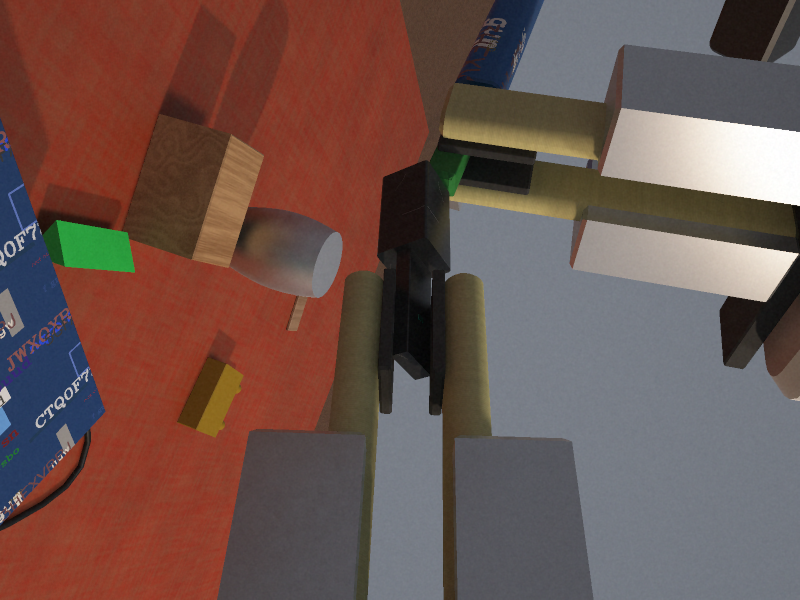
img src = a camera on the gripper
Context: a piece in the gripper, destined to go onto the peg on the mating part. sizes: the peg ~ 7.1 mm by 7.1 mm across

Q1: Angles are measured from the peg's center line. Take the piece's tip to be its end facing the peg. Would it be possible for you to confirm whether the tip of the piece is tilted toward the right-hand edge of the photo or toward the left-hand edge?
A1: It is tilted toward the left-hand edge.
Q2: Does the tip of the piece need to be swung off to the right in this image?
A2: Yes.
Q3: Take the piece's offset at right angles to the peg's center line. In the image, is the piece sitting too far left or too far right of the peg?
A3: Left
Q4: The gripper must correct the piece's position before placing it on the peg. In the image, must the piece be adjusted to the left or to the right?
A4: To the right
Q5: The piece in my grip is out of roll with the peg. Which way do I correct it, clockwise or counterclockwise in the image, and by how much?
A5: Clockwise, by 29°.
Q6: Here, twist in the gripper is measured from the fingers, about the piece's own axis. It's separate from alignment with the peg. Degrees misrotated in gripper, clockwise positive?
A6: -29°
